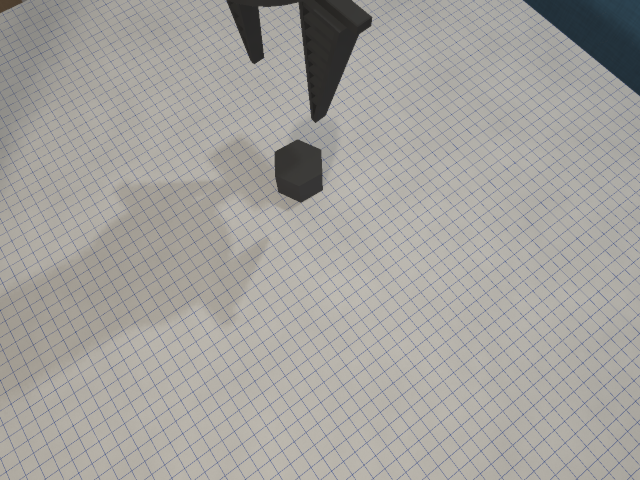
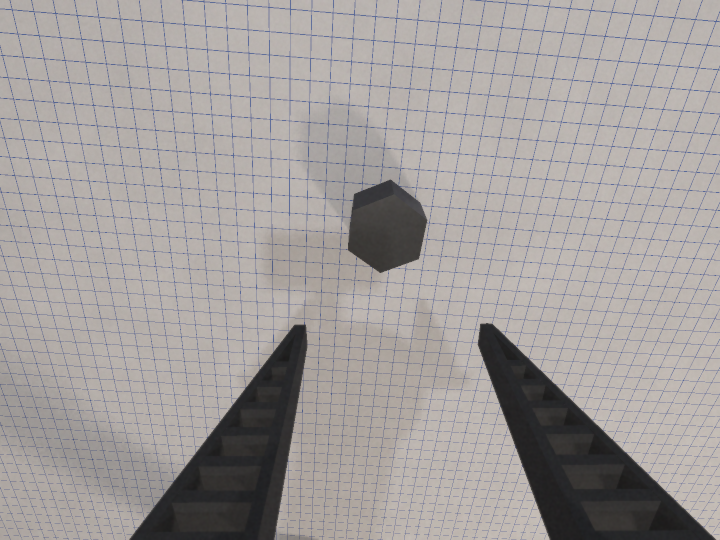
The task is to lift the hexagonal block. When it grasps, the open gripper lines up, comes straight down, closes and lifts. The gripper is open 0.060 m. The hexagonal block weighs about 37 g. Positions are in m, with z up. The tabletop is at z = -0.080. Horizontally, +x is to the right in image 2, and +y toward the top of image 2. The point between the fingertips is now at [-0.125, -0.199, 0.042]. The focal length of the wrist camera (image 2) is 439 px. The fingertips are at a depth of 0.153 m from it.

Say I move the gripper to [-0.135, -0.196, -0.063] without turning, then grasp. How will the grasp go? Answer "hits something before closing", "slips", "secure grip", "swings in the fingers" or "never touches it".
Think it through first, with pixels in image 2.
Open fingertips: [309, 223] and [416, 222]
Their height above the table: 0.017 m
Way in: a finger hits the hexagonal block at [420, 223].
Answer: hits something before closing

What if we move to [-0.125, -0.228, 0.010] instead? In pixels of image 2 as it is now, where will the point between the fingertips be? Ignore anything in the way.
[386, 346]

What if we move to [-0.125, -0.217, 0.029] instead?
[389, 353]
